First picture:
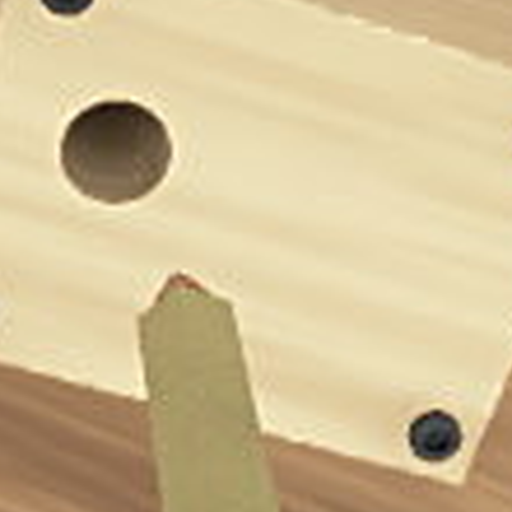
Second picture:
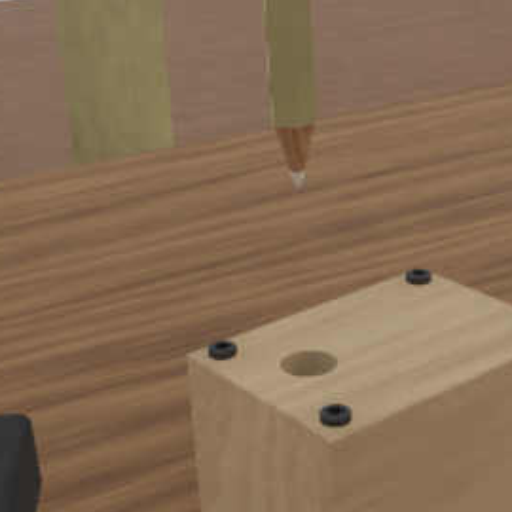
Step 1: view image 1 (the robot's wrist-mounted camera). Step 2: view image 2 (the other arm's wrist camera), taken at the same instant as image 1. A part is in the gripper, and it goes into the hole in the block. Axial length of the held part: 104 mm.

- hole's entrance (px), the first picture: (115, 152)
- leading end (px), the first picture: (177, 273)
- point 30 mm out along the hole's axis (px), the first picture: (133, 270)
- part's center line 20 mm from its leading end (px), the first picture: (194, 369)
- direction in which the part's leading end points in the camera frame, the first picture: [-0.11, -0.46, 0.88]
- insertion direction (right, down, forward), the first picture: [-0.11, -0.47, 0.87]
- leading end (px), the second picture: (298, 186)
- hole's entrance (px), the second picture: (308, 363)
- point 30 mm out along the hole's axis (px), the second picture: (301, 226)
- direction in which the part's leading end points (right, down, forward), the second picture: [0.06, 0.94, 0.34]
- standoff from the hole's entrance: 3.7 cm
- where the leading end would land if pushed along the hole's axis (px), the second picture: (307, 353)
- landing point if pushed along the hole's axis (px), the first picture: (149, 127)
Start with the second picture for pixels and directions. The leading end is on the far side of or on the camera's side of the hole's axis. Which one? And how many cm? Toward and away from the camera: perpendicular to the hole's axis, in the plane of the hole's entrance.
far side, 0.4 cm
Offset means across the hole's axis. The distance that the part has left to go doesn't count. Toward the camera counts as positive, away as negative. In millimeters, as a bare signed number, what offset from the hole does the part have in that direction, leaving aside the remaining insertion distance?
-4
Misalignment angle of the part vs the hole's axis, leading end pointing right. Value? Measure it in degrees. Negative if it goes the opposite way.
1
